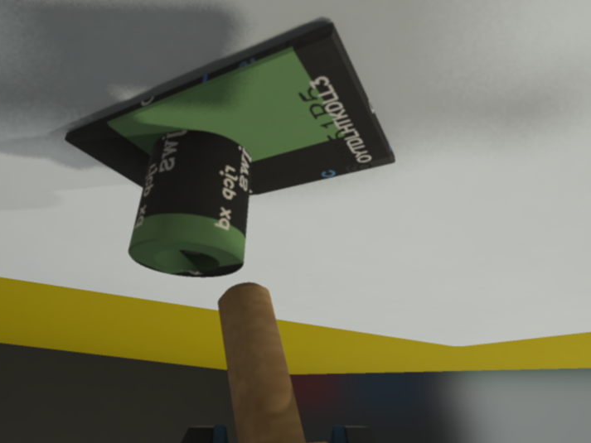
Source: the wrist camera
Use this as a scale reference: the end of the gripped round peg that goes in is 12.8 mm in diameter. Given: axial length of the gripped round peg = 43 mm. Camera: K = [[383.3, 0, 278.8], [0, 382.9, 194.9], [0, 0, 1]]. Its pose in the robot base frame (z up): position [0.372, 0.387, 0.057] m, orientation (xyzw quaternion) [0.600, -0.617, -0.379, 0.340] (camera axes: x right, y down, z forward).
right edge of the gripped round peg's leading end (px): (259, 288)
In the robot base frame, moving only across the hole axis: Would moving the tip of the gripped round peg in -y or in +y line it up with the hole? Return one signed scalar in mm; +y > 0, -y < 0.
10.5
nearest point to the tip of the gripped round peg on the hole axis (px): (185, 272)
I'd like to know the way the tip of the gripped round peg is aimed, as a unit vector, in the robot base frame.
[-0.15, 0.28, -0.95]
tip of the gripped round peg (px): (242, 290)
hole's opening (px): (187, 261)
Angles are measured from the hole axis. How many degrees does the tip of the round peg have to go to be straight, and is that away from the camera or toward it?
13°, toward the camera
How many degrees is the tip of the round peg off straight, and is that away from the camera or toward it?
13°, away from the camera
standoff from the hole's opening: 2.6 mm
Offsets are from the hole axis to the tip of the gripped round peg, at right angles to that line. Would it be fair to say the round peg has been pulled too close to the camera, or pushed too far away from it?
pushed
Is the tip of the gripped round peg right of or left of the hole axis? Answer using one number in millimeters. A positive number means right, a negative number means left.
13.4
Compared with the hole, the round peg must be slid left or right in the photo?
Left
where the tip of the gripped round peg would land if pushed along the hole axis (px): (243, 280)
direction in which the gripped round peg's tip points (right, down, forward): [-0.23, -0.76, 0.61]
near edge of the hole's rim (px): (185, 250)
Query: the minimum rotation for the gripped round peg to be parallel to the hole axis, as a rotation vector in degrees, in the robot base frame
[-16, -9, 0]
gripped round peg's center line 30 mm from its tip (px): (269, 428)
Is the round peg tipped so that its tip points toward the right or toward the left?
Its tip points toward the left.
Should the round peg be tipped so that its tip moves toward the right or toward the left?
Its tip should move toward the right.
